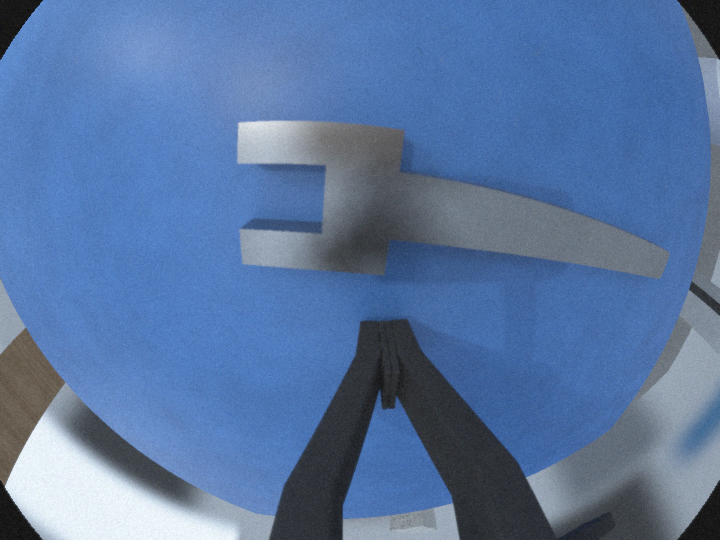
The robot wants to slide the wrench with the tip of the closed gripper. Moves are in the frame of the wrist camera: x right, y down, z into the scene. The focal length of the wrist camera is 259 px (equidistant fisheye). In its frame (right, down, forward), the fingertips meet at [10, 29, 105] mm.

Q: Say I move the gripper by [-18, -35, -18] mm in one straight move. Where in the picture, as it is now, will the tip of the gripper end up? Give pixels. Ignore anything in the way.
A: [334, 253]

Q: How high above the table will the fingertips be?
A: 5 mm

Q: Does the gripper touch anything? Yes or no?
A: Yes
